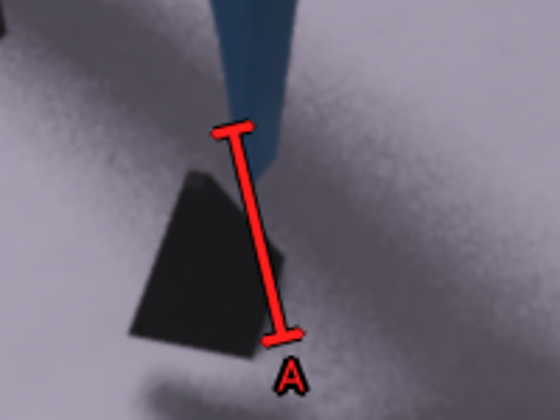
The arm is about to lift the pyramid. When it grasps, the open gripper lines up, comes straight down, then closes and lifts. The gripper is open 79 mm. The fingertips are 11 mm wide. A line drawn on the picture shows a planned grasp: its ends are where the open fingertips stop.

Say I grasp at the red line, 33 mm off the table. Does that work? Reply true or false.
false
